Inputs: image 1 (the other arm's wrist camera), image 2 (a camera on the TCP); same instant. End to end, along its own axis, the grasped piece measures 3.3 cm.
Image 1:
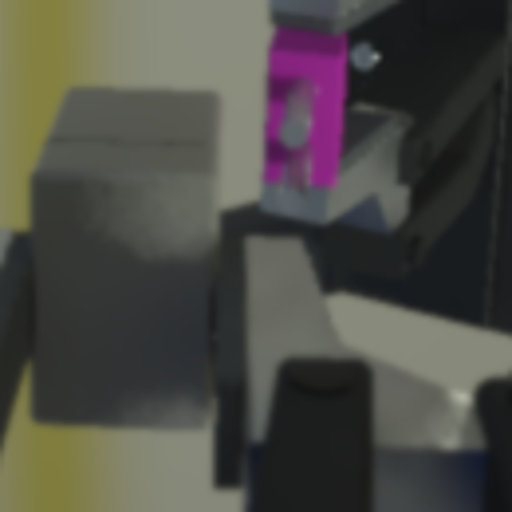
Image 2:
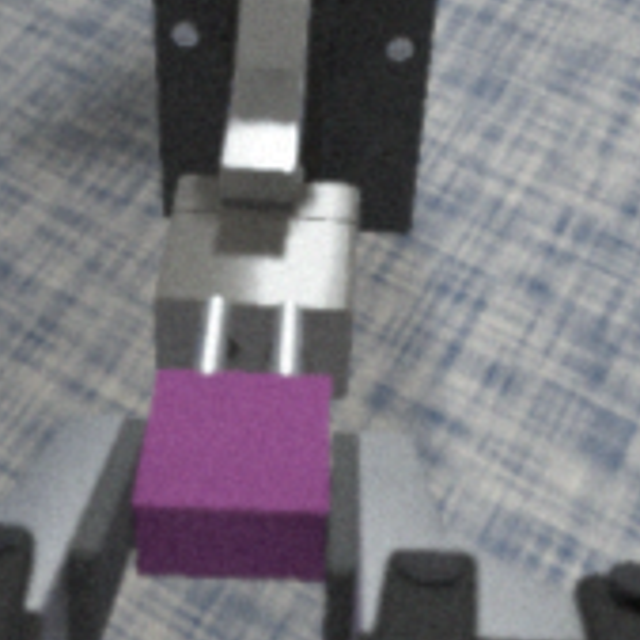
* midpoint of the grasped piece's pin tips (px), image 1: (292, 168)
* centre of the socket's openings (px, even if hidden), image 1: (141, 198)
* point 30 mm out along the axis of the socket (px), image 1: (158, 107)
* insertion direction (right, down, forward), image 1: [-0.03, 0.21, -0.98]
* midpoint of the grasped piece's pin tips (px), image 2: (252, 310)
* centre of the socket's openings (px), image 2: (252, 352)
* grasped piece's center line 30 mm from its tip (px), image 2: (232, 521)
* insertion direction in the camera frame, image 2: [0.04, -0.62, 0.78]
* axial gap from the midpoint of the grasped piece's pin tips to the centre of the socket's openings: 8.4 mm
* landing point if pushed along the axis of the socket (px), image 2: (259, 257)
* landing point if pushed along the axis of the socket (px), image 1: (295, 198)

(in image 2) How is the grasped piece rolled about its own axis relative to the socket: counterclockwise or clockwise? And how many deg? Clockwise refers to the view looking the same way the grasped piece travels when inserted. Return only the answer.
counterclockwise, 0.1°

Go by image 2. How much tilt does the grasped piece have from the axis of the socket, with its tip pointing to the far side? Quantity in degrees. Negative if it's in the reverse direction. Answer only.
6.9

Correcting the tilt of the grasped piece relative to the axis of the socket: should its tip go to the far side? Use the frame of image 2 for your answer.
no

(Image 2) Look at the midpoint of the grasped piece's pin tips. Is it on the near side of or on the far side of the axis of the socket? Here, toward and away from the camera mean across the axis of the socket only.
near side

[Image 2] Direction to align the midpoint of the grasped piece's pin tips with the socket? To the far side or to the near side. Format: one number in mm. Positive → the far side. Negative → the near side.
16.0

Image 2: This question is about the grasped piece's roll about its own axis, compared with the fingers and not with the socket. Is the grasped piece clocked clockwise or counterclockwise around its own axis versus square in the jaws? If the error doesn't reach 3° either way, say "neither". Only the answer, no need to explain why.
neither
